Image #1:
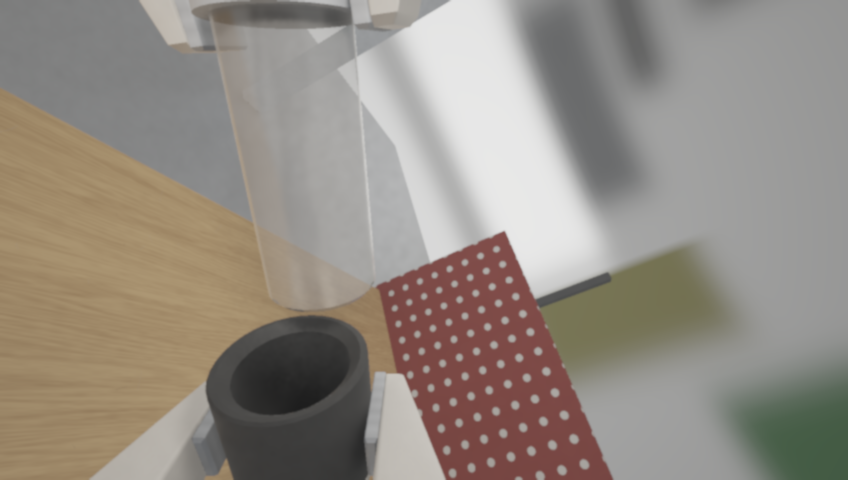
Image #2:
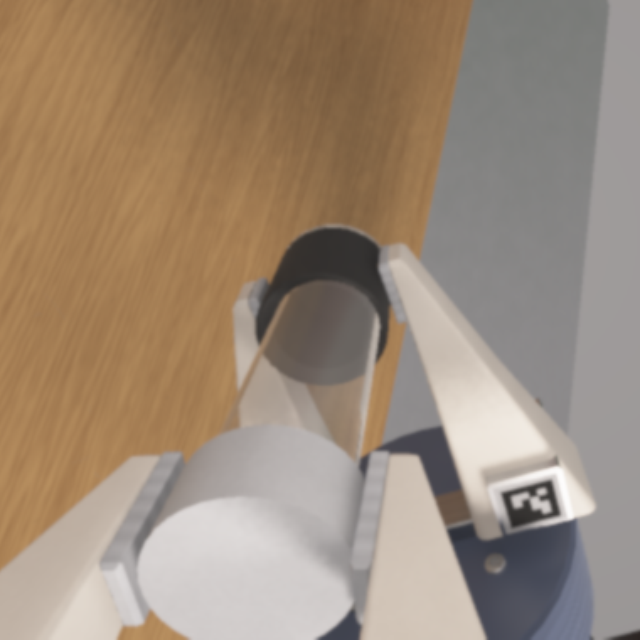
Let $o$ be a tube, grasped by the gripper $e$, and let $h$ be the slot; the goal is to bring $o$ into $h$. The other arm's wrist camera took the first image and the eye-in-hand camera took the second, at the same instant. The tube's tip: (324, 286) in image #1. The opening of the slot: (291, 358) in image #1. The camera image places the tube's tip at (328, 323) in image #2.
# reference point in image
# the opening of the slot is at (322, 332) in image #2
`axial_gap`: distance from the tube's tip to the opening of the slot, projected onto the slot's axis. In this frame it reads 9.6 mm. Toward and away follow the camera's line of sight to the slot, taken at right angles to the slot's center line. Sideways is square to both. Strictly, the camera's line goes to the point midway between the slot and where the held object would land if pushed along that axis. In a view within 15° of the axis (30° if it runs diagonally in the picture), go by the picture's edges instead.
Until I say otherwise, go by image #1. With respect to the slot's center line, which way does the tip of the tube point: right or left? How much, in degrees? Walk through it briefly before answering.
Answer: Tip at (324, 286)
30 mm back along its center line: (296, 92)
If it were straight, that would be at (299, 92)
The difference has a component of 3.0 px left
At about 7.77 px/mm, that's 3.0 / 7.77 = 0.4 mm
Its rear end leans asin(0.4 / 30) = 1° that way, so its tip points right
So: Right, 1°

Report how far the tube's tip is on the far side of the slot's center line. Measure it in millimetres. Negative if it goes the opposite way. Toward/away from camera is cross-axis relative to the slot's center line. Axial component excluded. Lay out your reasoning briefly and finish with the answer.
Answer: Image #1: tip at (324, 286), slot at (291, 358)
Image #2: tip at (328, 323), slot at (322, 332)
Let g be the gap along the axis, d the offset away from image #1's camera, and s the offset to the right in image #1
s ≈ 6.9 mm
In image #1 it looks 10.0 mm out along the axis: 0.77 g + 0.63 d - 0.04 s = 10.0
In image #2 it looks -1.8 mm out along the axis: 0.54 g - 0.52 d - 0.66 s = -1.8
Solving: g = 9.6 mm, d = 4.6 mm
So: 4.6

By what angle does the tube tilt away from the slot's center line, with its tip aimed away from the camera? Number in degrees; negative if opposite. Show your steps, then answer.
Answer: If it were straight, the tube would be seen about 60° from end-on
It's seen about 62° from end-on
Its rear end leans 62 - 60 = 2° away from the camera, so its tip points towards the camera
So: -2

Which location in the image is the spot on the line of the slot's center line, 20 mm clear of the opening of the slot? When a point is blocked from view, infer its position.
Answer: (269, 246)

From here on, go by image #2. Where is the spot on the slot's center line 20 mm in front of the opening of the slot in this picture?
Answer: (305, 400)

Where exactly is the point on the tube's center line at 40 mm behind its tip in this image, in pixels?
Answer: (272, 508)

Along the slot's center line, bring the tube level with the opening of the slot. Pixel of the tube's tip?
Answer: (335, 296)

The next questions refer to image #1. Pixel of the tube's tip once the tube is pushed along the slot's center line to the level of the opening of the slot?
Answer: (330, 332)
